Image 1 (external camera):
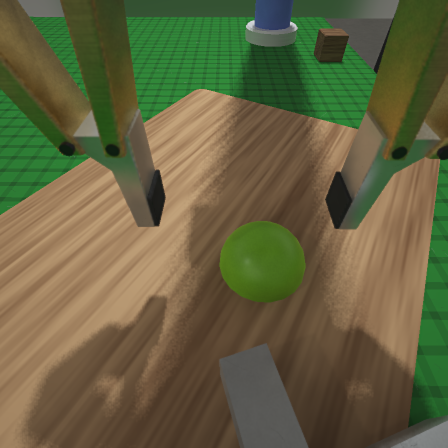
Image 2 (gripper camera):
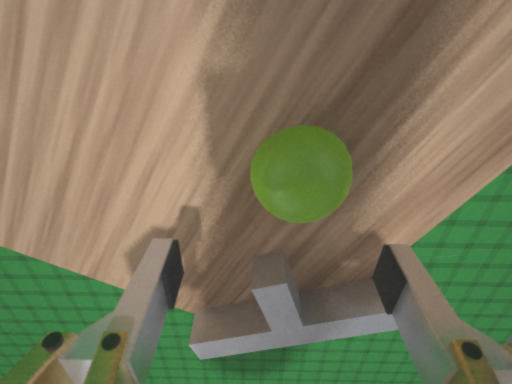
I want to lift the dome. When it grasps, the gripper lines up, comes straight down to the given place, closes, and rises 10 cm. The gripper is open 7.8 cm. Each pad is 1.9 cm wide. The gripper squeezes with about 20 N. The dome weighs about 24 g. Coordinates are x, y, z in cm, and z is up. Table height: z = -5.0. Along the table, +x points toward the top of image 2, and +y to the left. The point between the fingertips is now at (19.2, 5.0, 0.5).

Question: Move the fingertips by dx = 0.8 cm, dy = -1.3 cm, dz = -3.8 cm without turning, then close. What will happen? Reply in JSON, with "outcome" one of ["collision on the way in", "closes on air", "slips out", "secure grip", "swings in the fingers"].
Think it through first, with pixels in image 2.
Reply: Open fingertips: (223, 187) and (382, 191)
Their height above the table: 1.7 cm
Way in: clear.
The fingers overlap it by 1.0 cm from their tips.
They meet a corner or a slope.
That's too steep for friction to hold.
Answer: {"outcome": "slips out"}

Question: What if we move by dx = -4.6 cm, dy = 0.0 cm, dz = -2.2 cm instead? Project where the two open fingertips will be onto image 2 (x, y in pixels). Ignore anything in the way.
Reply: (202, 285) and (344, 289)

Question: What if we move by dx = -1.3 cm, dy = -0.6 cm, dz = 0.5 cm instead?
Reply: (198, 287) and (389, 291)

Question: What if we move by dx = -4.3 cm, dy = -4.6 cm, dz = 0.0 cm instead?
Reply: (290, 321) and (453, 325)

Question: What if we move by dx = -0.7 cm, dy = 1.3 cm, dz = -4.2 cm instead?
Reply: (176, 207) and (323, 211)

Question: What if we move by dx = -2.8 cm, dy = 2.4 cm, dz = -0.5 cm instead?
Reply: (141, 290) and (308, 294)

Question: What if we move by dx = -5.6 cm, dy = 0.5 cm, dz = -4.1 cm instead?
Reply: (200, 270) and (326, 273)

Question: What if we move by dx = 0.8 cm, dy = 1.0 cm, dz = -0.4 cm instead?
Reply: (155, 235) and (353, 240)

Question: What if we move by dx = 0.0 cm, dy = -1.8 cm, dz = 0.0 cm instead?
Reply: (225, 256) and (421, 260)
